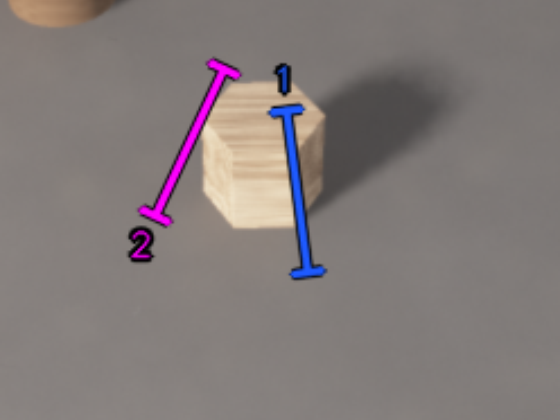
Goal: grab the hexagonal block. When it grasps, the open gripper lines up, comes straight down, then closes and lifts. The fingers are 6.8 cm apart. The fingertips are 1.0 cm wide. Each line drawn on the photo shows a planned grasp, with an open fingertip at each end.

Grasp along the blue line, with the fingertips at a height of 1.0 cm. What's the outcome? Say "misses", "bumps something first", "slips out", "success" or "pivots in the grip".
success
